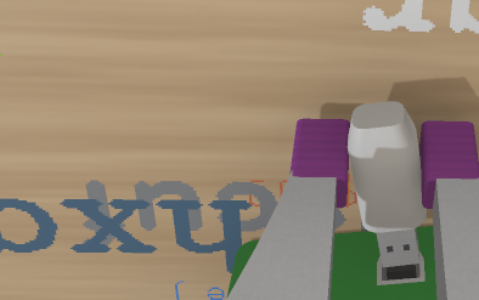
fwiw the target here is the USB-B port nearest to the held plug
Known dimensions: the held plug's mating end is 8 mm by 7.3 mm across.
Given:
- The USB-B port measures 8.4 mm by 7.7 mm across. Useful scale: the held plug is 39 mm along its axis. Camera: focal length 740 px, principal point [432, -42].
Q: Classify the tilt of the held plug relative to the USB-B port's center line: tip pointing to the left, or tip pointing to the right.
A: right

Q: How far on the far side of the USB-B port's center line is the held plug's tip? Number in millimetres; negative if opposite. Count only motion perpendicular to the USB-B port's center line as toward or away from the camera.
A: 0.6

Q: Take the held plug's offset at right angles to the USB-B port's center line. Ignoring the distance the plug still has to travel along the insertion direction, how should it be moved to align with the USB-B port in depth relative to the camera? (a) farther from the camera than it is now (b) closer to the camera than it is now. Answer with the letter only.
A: b
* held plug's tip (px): [400, 252]
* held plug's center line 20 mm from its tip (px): [390, 186]
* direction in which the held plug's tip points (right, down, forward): [0.09, 0.87, 0.48]
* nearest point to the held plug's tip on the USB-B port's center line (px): [399, 254]
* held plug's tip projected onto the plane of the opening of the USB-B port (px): [402, 261]
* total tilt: 2°
